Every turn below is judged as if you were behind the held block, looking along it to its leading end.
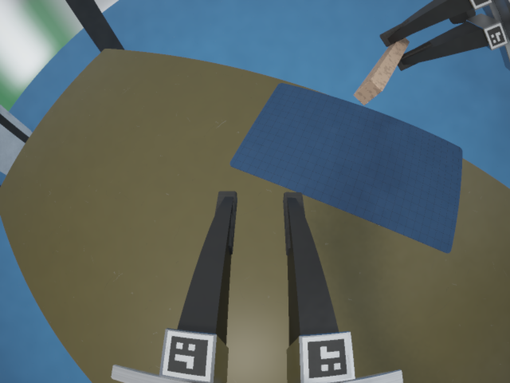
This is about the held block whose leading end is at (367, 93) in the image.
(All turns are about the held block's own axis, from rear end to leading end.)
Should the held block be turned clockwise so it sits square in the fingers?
no
